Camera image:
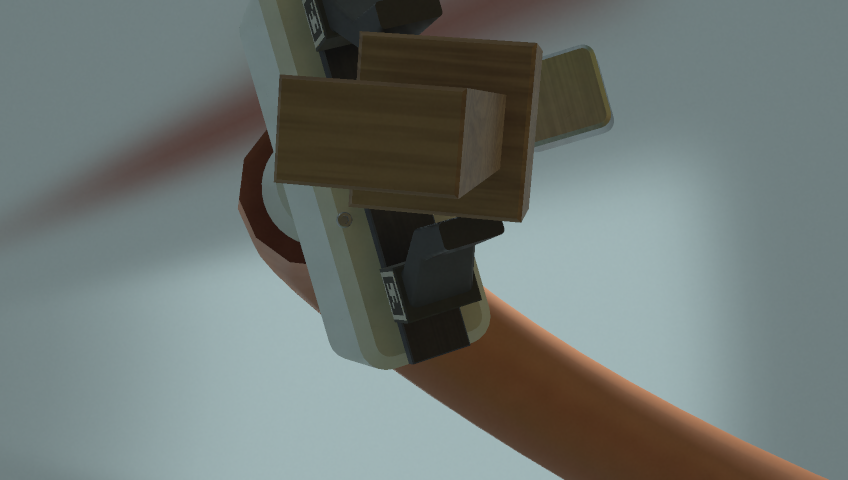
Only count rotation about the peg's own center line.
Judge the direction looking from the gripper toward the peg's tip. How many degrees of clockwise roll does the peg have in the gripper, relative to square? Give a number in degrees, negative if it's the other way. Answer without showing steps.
-21
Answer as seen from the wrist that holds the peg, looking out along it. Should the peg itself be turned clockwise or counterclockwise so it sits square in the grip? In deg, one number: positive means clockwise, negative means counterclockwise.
21
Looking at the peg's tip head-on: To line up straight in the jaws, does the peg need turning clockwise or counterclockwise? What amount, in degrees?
21 degrees counterclockwise
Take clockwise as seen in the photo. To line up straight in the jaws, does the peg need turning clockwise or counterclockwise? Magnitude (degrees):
21 degrees counterclockwise
